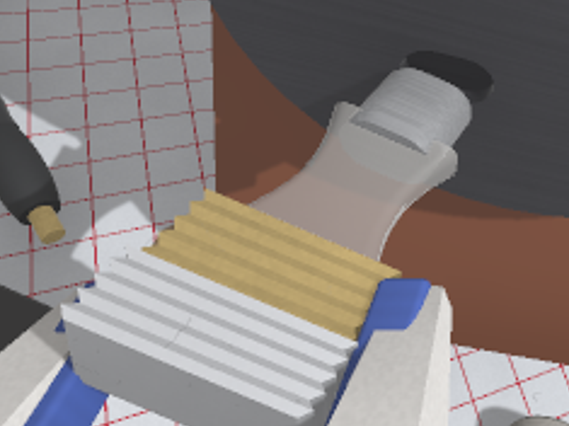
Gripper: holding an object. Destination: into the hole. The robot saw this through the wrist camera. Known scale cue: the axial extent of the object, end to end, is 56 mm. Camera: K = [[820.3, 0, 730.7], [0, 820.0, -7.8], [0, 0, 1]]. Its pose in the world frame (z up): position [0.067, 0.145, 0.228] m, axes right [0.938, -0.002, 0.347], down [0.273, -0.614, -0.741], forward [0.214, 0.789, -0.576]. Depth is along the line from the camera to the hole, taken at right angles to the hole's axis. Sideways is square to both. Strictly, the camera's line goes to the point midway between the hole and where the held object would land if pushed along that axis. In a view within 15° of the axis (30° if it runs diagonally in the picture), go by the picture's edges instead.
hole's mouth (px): (447,77)
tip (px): (430,97)
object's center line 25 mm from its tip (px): (343,202)
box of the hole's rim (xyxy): [400, 50, 493, 103]
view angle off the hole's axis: 47 deg
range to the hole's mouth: 15.3 cm
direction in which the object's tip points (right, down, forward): [0.21, -0.52, 0.83]
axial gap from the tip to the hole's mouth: 3 mm
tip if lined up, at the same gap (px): (442,91)
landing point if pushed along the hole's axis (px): (436,83)
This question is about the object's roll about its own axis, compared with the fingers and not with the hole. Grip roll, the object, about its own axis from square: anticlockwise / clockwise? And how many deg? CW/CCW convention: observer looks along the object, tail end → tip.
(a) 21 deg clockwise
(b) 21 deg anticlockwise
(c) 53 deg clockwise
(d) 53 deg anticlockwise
a
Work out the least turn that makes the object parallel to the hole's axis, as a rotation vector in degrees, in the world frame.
[1, 0, 14]
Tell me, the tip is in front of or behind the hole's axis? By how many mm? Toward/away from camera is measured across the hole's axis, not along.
behind, 2 mm
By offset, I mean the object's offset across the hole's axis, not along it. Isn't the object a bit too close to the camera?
No
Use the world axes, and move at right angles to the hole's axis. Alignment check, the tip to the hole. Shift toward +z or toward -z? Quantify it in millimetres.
+z, 2 mm
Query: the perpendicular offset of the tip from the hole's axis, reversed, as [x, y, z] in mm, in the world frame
[1.6, 0.0, 2.1]
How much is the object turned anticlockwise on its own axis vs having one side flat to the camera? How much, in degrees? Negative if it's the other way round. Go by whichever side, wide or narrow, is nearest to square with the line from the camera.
+19
